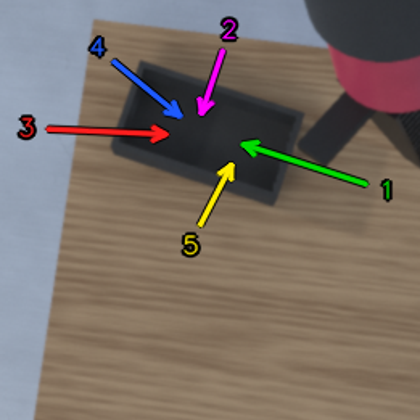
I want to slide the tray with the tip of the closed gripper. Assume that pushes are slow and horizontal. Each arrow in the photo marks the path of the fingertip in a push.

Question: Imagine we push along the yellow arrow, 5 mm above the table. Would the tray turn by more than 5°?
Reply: Yes.
